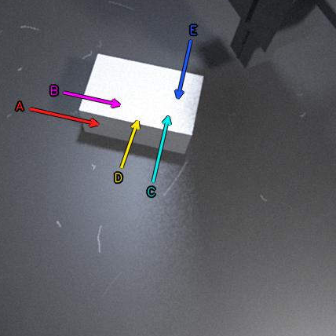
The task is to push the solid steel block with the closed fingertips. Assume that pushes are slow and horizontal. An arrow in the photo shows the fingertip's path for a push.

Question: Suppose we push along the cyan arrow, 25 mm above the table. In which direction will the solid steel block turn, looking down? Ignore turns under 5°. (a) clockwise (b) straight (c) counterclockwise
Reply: c
